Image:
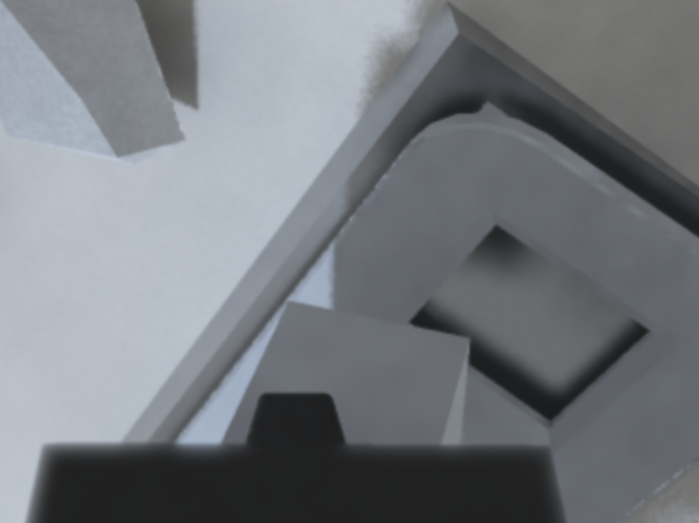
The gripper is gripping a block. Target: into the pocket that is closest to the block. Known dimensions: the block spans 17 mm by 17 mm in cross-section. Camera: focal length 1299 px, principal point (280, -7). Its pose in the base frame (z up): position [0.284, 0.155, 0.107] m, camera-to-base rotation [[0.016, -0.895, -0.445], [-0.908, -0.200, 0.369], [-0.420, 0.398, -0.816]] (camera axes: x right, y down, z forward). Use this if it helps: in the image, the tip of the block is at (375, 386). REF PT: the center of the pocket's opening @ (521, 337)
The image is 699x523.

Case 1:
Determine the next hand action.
Swing the block's rear end 3 degrees left and 3 degrees farther from the camera, pivoting on its tip. Turn it 28 degrees clockwise, as seen from its rear end. Shift the block 11.2 mm right and 2.5 mm closer to the camera. Then slide it straight in.

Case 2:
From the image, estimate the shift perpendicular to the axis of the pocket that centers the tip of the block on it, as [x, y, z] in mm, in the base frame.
[0.3, -11.5, -0.7]

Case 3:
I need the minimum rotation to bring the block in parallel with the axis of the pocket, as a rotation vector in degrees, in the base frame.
[-4, -2, 0]

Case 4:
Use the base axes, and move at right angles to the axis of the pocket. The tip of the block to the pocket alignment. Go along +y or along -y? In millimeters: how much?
-y, 11.5 mm
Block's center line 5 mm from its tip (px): (362, 423)
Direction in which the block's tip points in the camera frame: [0.30, -0.41, 0.86]
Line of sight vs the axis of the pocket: 43 degrees
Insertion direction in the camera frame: [0.36, -0.44, 0.82]
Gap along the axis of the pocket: 11.3 mm
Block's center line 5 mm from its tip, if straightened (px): (358, 424)
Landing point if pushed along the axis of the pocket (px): (408, 310)
